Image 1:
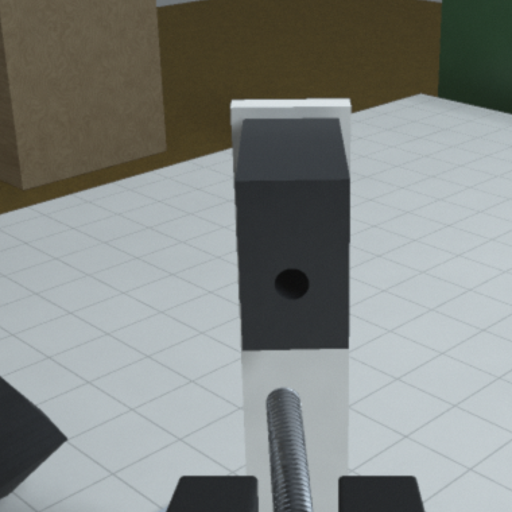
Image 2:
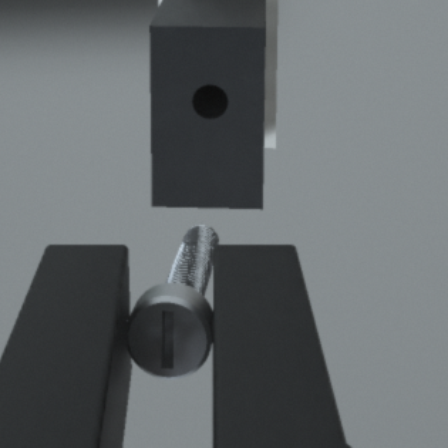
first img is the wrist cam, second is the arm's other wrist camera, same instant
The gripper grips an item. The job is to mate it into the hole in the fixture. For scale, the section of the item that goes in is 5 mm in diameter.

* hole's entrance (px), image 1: (291, 284)
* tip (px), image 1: (283, 400)
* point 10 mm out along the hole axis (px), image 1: (292, 308)
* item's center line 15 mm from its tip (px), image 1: (289, 471)
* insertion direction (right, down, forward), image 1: [-0.05, -0.41, 0.91]
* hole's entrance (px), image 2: (210, 101)
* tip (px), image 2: (201, 240)
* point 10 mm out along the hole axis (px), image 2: (206, 119)
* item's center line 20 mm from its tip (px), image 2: (182, 296)
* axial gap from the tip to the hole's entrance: 48.3 mm
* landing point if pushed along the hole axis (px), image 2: (218, 126)
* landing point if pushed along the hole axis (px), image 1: (283, 261)

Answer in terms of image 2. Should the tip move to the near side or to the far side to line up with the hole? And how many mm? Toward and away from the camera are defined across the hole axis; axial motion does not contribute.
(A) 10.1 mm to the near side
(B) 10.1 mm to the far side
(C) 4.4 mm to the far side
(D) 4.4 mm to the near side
D

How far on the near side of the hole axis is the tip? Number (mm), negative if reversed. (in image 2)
-4.4

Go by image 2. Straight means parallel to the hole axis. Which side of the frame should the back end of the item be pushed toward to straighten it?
Right

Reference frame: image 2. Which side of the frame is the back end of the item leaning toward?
Left

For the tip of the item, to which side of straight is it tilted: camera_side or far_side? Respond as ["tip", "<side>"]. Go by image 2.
["tip", "far_side"]

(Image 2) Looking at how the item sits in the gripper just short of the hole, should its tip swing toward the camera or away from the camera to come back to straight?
Its tip should swing 5° toward the camera.

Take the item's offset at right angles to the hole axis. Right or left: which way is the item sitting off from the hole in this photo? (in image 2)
right

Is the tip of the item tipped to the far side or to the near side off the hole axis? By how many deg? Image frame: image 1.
6 deg to the near side
